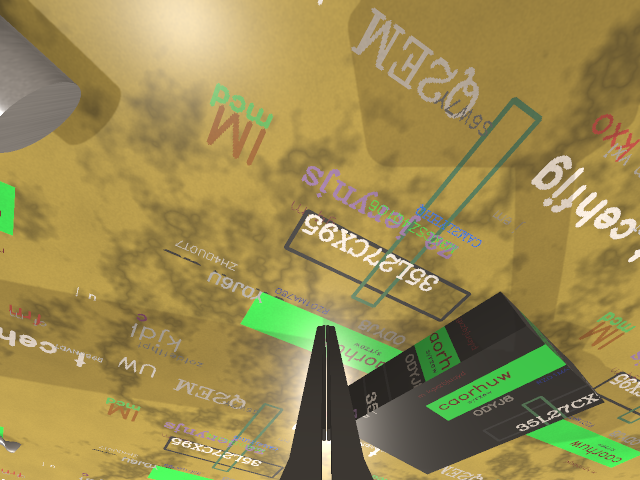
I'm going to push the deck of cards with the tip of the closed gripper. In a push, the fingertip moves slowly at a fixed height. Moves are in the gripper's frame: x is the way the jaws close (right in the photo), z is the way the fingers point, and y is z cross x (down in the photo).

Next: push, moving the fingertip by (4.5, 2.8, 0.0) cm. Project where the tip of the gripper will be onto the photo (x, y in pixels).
(429, 377)

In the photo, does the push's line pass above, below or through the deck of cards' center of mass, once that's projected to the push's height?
Through it

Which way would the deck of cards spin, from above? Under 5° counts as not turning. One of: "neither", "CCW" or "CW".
neither

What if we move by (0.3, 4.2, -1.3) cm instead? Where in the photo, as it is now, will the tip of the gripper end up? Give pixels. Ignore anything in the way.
(332, 426)

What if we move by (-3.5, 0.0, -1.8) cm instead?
(222, 371)
